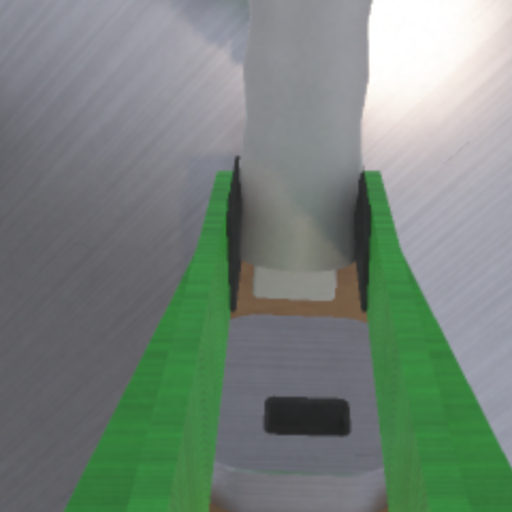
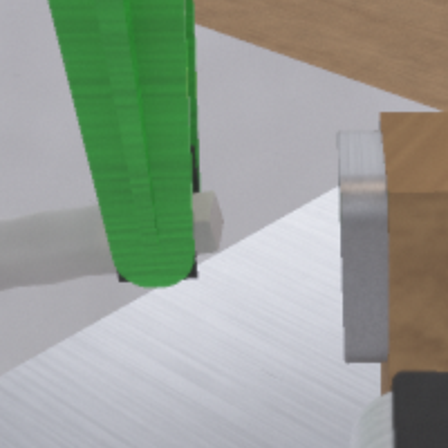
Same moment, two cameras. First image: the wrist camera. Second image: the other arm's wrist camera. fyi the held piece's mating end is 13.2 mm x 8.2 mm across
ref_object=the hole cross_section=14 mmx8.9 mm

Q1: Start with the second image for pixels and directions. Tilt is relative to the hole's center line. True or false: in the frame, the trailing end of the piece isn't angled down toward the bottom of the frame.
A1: False

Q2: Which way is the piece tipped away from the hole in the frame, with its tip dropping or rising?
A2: rising

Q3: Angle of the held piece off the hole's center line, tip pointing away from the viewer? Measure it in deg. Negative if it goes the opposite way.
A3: -5.4

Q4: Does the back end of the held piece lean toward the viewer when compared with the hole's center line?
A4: No

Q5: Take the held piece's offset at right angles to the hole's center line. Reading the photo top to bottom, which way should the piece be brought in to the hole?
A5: Toward the top

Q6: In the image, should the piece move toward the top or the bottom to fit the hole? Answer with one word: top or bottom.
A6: top

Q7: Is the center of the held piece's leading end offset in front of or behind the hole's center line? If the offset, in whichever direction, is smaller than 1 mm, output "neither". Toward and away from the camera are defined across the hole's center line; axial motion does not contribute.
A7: In front

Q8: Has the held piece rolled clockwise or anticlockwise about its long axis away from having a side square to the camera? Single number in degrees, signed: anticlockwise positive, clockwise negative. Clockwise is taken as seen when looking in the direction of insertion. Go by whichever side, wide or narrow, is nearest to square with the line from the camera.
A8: -28.6
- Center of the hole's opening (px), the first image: (307, 415)
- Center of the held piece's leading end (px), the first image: (293, 290)
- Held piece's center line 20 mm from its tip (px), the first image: (300, 172)
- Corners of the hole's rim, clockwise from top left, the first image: (268, 398), (345, 401), (347, 434), (267, 431)
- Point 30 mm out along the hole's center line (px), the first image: (315, 271)
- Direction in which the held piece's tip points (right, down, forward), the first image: [-0.06, 0.95, 0.30]
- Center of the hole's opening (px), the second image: (339, 209)
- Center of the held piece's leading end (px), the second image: (216, 220)
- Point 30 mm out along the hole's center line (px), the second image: (200, 213)
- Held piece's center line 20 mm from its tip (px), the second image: (124, 235)
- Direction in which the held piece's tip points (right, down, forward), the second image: [0.99, -0.15, -0.03]
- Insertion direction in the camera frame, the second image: [1.00, -0.03, 0.08]
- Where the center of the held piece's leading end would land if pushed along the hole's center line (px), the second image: (339, 217)
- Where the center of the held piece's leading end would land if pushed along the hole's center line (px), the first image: (287, 415)

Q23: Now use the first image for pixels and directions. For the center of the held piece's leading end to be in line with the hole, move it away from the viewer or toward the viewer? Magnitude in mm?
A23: 0.2 mm away

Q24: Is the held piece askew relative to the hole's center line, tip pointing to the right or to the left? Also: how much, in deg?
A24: 0.6° left
